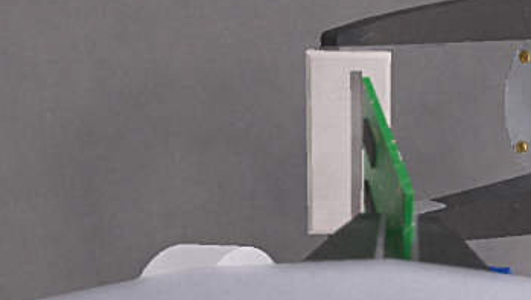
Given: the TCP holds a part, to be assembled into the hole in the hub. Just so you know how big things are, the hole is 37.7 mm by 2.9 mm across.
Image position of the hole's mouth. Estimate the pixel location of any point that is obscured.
(356, 146)
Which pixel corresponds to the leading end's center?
(366, 155)
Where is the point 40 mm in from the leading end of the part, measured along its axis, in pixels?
(393, 247)
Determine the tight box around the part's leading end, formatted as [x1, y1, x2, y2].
[361, 76, 369, 226]
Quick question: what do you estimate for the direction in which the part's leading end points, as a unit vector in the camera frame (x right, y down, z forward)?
[-0.16, -0.47, 0.87]
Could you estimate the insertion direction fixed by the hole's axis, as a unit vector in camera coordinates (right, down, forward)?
[-0.08, -0.23, 0.97]
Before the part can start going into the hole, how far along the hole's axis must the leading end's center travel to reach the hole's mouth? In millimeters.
Can't tell exactly from nearly end-on: roughly 15 to 35 mm. A look from the side would settle it.
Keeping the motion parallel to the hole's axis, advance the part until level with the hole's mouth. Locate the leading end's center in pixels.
(362, 140)
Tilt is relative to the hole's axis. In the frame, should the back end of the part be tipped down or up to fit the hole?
up
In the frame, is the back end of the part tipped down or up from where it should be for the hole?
down
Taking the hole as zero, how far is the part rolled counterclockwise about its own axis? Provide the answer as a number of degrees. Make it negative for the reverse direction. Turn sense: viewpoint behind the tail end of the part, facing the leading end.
2
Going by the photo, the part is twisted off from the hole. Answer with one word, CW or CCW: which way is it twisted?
CCW
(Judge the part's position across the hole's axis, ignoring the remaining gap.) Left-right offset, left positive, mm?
-1.6 mm
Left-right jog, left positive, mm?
1.6 mm
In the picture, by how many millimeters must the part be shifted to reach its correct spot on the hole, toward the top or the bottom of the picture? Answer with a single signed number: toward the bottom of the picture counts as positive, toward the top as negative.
+1.4 mm
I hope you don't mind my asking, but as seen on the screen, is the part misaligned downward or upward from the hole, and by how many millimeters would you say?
Upward, 1.4 mm
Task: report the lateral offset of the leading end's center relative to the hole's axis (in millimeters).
2.2 mm
